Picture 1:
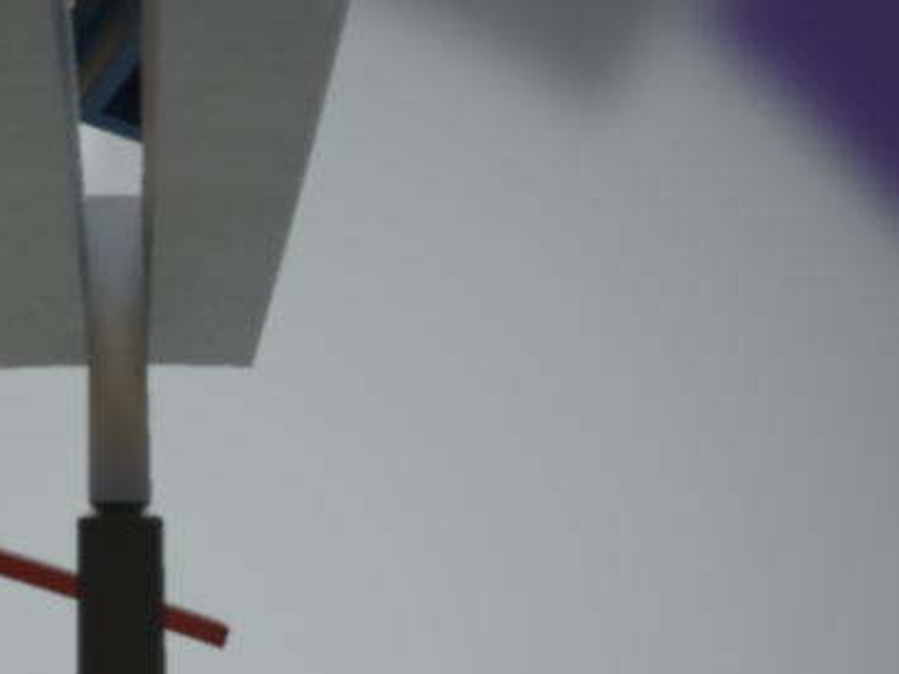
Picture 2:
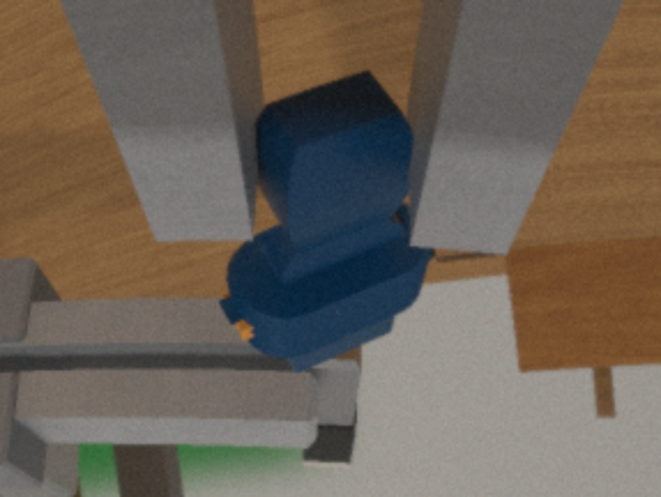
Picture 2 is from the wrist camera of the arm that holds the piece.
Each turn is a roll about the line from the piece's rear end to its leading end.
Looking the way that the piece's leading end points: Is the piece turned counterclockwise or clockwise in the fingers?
counterclockwise
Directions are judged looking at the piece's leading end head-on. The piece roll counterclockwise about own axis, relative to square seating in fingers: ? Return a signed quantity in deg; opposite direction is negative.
-29
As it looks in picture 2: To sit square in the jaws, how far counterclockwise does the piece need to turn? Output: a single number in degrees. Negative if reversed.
-29
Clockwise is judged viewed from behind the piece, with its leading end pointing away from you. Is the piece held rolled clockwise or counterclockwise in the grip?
counterclockwise
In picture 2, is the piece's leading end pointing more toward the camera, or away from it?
away
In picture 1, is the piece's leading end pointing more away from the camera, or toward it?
toward
